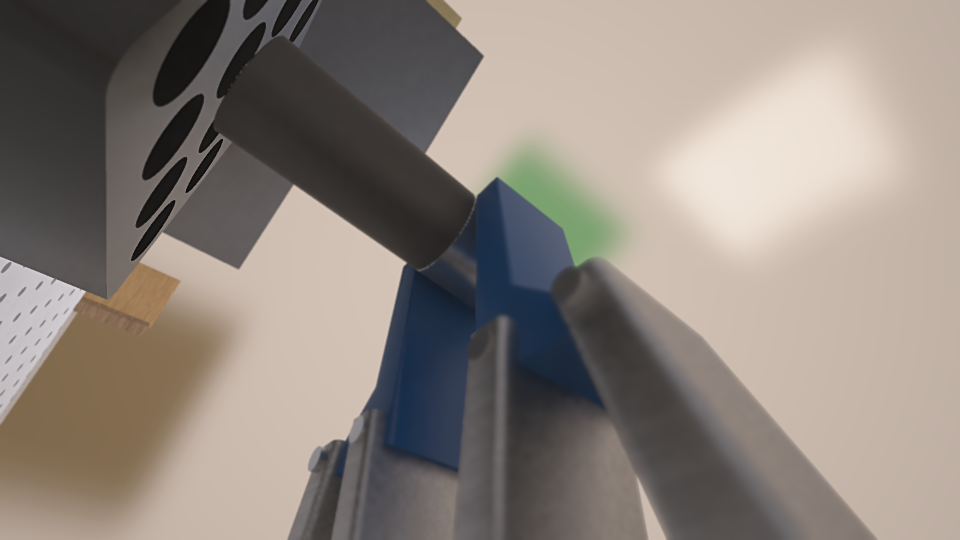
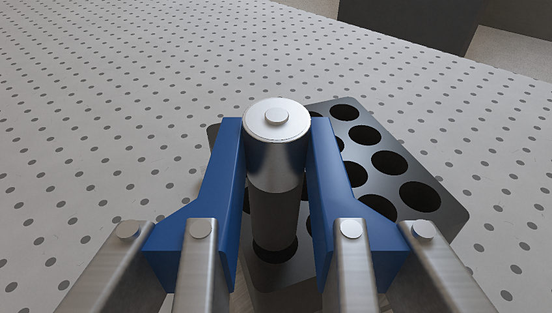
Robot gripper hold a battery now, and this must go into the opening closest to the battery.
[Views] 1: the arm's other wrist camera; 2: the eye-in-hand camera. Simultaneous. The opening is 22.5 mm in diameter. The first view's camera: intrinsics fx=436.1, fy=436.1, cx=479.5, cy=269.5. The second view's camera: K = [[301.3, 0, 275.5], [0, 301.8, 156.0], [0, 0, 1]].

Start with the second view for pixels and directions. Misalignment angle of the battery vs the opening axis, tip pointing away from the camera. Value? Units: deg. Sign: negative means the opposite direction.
4.7

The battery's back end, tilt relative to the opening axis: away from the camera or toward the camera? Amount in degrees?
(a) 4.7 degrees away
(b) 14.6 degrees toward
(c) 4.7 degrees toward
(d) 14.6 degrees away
c

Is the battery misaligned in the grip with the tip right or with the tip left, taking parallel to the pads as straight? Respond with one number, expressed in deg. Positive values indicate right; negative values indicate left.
-0.9

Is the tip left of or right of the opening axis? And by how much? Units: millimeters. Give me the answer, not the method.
left, 0.5 mm

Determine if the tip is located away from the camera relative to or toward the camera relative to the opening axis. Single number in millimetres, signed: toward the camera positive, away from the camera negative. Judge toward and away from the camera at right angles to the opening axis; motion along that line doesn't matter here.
-1.0

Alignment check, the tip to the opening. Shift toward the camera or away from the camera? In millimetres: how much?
toward, 1.0 mm

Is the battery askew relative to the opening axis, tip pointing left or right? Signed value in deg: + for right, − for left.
-0.8
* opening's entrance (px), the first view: (193, 51)
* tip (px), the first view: (249, 82)
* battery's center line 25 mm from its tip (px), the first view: (365, 171)
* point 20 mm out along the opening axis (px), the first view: (303, 126)
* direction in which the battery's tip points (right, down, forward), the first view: [-0.74, -0.55, -0.40]
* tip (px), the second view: (274, 230)
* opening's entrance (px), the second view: (275, 242)
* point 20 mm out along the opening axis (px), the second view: (275, 218)
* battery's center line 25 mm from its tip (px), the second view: (274, 201)
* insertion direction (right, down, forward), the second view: [0.00, 0.73, 0.69]
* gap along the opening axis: 9.0 mm
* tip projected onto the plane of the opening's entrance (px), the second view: (274, 240)
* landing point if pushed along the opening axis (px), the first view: (197, 47)

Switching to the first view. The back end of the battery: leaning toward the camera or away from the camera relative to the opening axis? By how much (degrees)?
toward, 3.5 degrees

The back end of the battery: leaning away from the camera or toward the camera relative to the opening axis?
toward
